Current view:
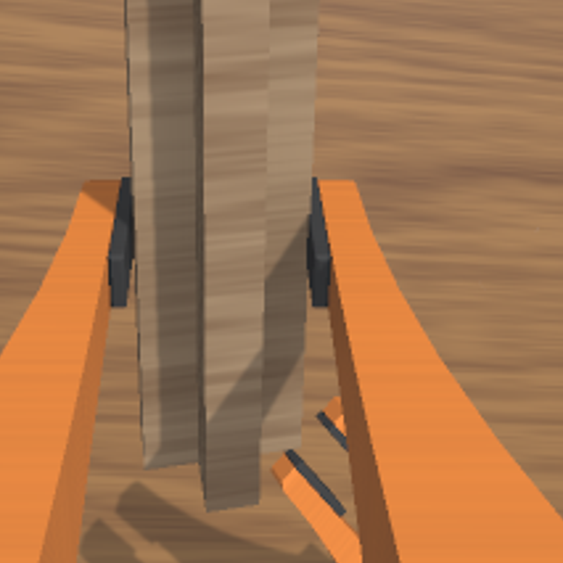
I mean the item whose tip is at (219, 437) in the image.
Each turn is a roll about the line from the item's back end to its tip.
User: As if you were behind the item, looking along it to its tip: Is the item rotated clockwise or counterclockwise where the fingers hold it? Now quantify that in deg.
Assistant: Counterclockwise, 9.2°
